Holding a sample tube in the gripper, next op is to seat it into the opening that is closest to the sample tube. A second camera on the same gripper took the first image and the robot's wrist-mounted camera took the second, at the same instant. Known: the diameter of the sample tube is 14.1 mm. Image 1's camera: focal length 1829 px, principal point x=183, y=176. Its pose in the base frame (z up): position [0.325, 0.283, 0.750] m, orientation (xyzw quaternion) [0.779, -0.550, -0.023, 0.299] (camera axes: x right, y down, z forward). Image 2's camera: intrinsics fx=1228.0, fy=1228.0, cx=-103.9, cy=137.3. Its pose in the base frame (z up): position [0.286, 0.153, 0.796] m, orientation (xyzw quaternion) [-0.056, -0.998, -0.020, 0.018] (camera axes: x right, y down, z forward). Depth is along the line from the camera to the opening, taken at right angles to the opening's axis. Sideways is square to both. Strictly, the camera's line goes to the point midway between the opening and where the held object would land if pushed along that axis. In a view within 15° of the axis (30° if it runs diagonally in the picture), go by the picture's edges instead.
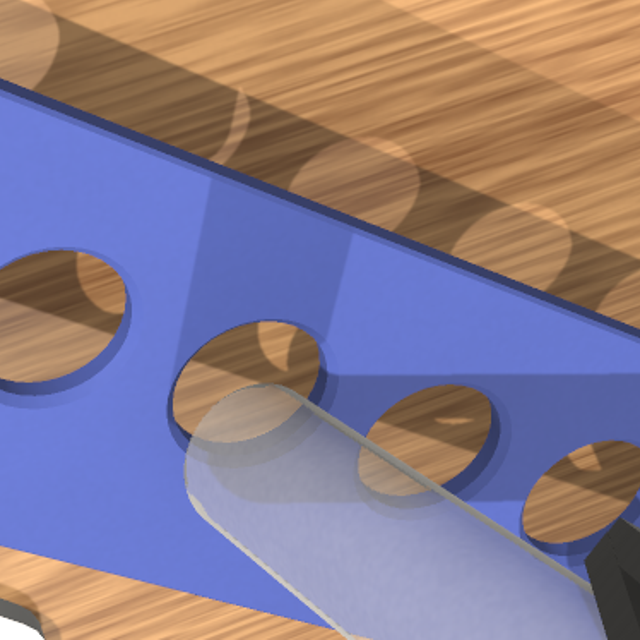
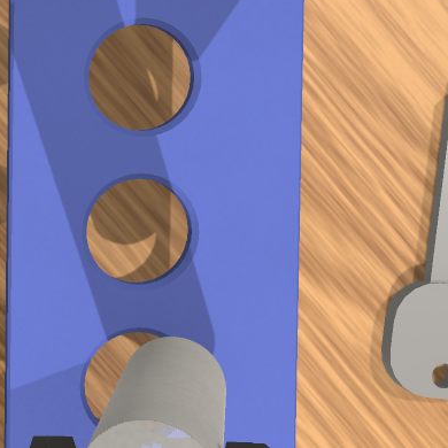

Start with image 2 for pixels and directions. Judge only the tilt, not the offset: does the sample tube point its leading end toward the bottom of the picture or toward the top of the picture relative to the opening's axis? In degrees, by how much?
Down, 2°
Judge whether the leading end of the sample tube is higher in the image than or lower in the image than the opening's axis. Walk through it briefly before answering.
Leading end at x=173, y=386, opening at x=138, y=386
Gap along the axis ≈ 3.1 mm
Pushed straight in, it lands at x=168, y=380
Its miss has a component of 5.0 px toward the top of the picture
Scale that way ≈ 6.98 px/mm
Offset = 5.0 / 6.98 = 0.7 mm
=> Higher
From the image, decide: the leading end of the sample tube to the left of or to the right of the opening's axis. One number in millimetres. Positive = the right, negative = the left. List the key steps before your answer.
Leading end at x=173, y=386, opening at x=138, y=386
Gap along the axis ≈ 3.1 mm
Pushed straight in, it lands at x=168, y=380
Its miss has a component of 29.6 px to the right
Scale that way ≈ 6.98 px/mm
Offset = 29.6 / 6.98 = 4.2 mm
=> 4.2
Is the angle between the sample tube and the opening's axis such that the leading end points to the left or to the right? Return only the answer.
Right
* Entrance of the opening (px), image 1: x=253, y=395
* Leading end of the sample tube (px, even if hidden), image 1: x=247, y=453
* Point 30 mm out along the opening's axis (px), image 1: x=378, y=621
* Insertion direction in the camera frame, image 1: [-0.29, -0.49, 0.82]
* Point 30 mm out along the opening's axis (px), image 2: x=198, y=447
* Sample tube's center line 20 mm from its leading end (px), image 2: x=165, y=418
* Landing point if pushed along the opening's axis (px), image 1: x=237, y=432
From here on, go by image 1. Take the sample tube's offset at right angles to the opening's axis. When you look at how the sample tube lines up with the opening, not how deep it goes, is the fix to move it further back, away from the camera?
No
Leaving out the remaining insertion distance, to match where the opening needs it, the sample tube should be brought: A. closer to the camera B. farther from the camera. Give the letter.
A
